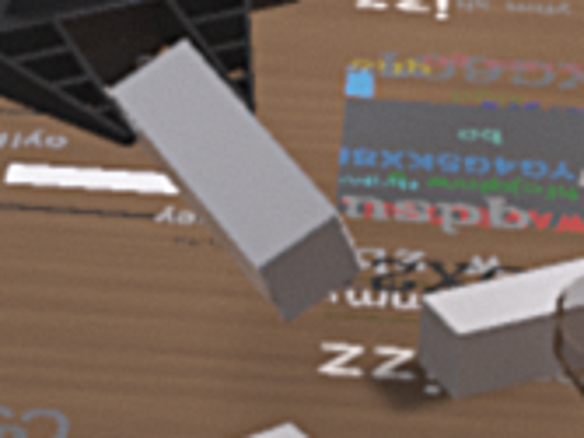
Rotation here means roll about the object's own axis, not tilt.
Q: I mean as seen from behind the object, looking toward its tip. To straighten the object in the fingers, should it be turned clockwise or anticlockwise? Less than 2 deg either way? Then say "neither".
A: Anticlockwise

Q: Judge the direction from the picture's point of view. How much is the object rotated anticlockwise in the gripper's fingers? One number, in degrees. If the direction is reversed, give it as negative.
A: 28.0
